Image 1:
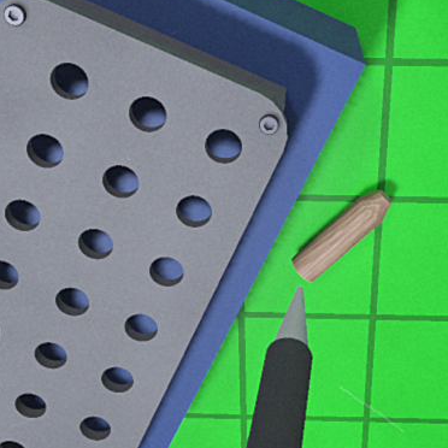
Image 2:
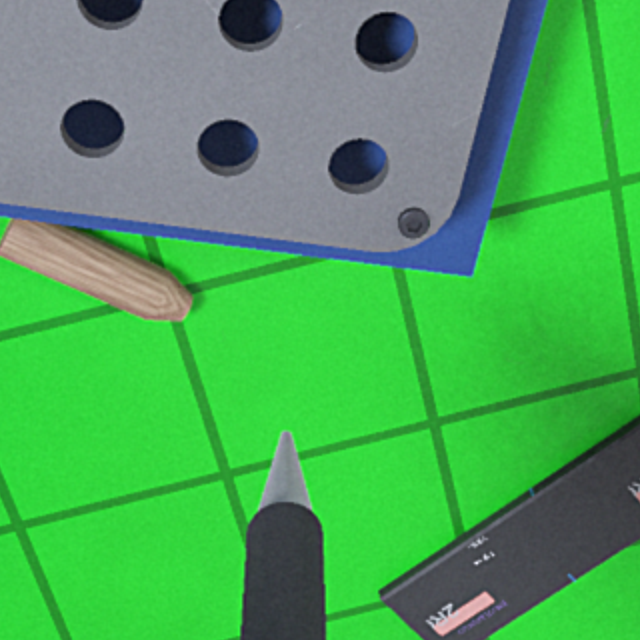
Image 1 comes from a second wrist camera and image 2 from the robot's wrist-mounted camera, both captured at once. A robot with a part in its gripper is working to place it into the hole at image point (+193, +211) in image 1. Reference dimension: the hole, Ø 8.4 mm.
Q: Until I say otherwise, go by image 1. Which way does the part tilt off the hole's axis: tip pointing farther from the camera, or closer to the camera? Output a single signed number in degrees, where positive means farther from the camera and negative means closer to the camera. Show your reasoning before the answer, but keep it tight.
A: If it were straight, the part would be seen about 33° from end-on
It's seen about 37° from end-on
Its tail end leans 37 - 33 = 4° farther from the camera, so its tip points closer to the camera
=> -4
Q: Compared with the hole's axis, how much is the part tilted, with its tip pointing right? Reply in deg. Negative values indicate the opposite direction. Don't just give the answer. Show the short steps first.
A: Tip at (300,289)
30 mm back along its center line: (281,404)
If it were straight, that would be at (298,397)
The difference has a component of 15.4 px left
At about 6.41 px/mm, that's 15.4 / 6.41 = 2.4 mm
Its tail end leans asin(2.4 / 30) = 5° that way, so its tip points right
=> 5
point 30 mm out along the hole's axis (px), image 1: (172,283)
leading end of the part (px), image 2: (286,435)
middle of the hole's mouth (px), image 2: (228,148)
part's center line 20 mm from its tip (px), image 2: (284,540)
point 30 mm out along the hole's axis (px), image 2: (234,252)
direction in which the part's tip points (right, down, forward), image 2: [-0.02, -0.33, 0.95]
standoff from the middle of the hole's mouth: 31.1 mm
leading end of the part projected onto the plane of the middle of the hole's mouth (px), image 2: (271,303)
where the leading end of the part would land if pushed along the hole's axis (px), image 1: (301,213)
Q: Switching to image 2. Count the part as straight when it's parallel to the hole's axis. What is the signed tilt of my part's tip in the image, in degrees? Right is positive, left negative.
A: 4°
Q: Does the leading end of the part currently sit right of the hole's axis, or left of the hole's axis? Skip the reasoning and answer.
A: right
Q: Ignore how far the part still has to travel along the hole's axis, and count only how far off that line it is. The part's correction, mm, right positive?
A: -4.1 mm
